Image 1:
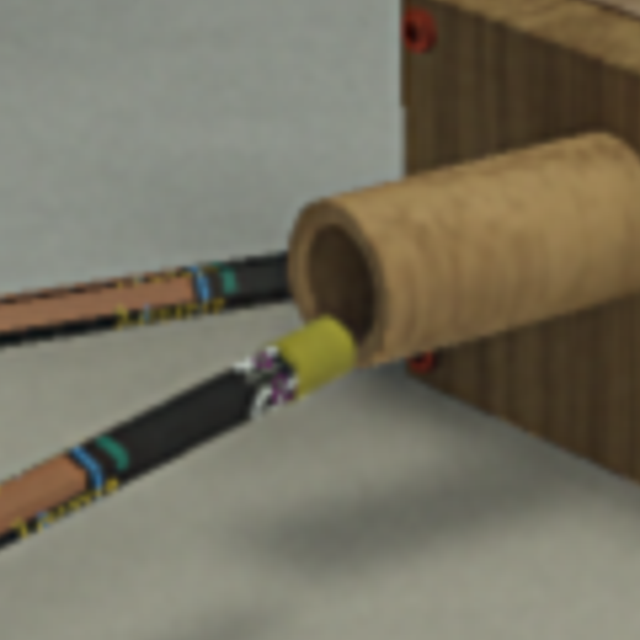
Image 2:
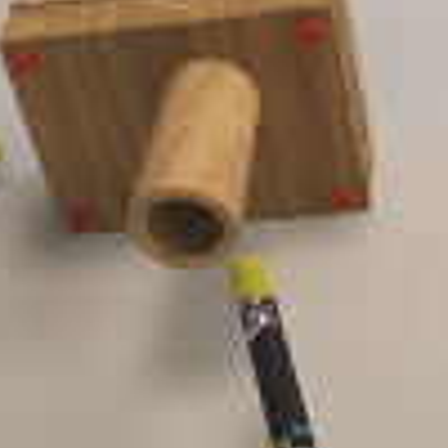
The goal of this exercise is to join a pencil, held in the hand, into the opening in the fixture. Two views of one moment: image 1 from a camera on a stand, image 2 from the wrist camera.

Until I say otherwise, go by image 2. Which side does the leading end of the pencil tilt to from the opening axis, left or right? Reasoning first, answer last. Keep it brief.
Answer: Leading end at (247, 266)
30 mm back along its center line: (279, 392)
If it were straight, that would be at (231, 393)
The difference has a component of 48.0 px right
At about 6.32 px/mm, that's 48.0 / 6.32 = 7.6 mm
Its back end leans asin(7.6 / 30) = 15° that way, so its leading end points left
=> left

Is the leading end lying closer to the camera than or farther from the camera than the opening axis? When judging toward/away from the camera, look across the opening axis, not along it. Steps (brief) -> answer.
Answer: Image 2: leading end at (247, 266), opening at (182, 230)
Image 1: leading end at (336, 344), opening at (336, 284)
Let g be the gap along the axis, d the offset away from image 2's camera, and s the offset to the right in image 2
s ≈ 12.8 mm
In image 2 it looks 3.9 mm out along the axis: 0.68 g + 0.74 d - 0.03 s = 3.9
In image 1 it looks 6.8 mm across the axis (down is positive): 0.72 d + 0.69 s = 6.8
Solving: g = 9.4 mm, d = -2.8 mm
=> closer
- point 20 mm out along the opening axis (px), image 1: (197, 320)
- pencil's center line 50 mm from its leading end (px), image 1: (42, 494)
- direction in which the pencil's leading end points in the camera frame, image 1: [0.52, -0.37, 0.77]
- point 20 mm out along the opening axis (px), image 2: (167, 306)
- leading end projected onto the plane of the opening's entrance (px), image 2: (252, 231)
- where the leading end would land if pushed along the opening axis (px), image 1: (401, 327)
